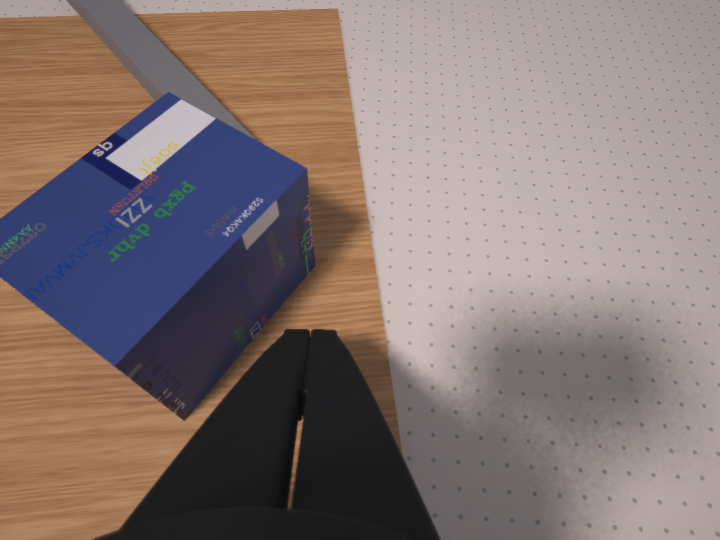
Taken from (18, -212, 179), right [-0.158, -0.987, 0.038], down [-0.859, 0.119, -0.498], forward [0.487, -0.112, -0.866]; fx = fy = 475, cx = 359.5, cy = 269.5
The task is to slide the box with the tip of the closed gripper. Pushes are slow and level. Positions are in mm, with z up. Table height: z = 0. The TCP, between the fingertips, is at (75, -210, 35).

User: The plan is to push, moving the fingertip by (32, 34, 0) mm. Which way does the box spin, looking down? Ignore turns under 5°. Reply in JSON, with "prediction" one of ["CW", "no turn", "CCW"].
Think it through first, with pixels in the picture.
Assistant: The push goes from (310, 342) to (201, 269).
In the picture, it goes mostly left.
The center of mass is at (176, 258). Projected to the push's height, it's at (172, 252).
The push's line passes through the center of mass.
Pushing left, through the center of mass, slides it with almost no turn.
Answer: {"prediction": "no turn"}
